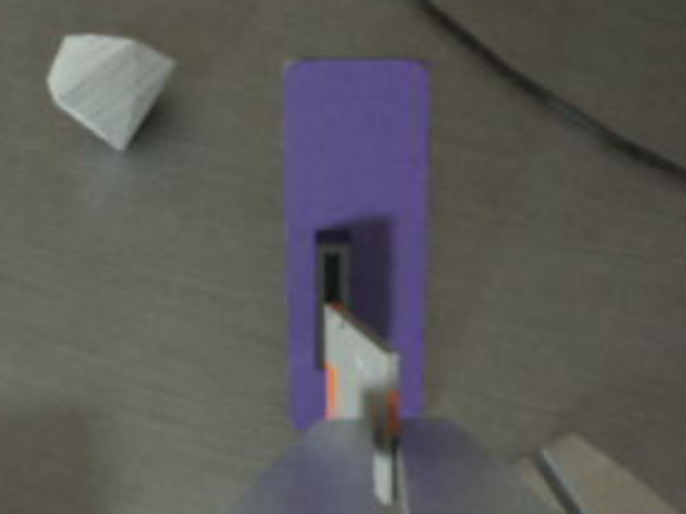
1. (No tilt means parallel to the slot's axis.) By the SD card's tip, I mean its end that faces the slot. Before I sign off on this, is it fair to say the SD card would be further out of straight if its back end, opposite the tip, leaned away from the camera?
No
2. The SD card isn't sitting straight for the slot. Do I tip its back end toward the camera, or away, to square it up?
Away
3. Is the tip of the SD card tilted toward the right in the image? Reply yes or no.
no
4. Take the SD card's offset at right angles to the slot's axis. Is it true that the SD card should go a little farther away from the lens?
Yes
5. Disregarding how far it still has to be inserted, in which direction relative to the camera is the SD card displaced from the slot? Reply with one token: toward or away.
toward
